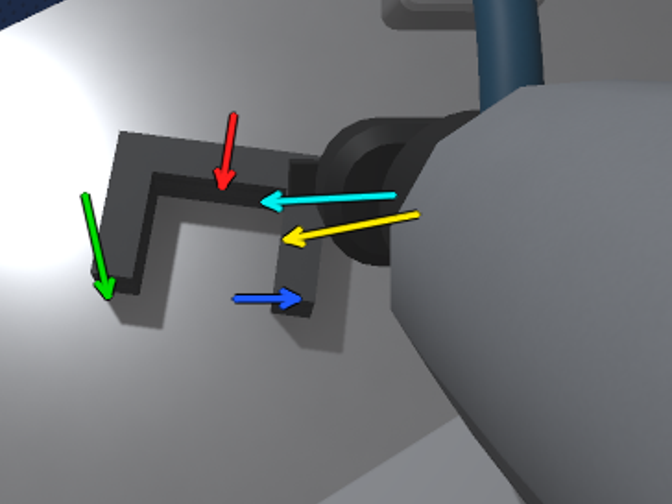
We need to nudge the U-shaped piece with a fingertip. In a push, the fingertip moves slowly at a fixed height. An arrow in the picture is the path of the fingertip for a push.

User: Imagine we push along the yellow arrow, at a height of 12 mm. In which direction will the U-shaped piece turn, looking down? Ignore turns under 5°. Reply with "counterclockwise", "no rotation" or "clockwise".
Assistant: clockwise
